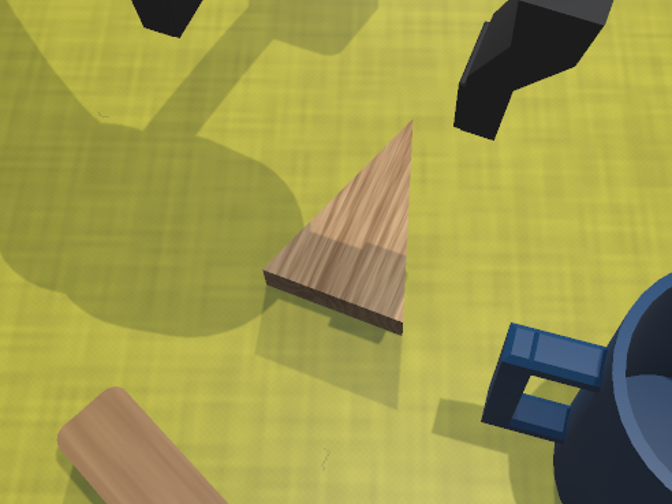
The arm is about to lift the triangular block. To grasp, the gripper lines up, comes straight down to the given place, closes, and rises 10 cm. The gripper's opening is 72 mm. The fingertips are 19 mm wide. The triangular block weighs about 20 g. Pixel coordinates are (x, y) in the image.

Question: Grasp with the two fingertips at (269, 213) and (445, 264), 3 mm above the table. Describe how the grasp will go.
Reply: It's held firmly, and lifts cleanly.
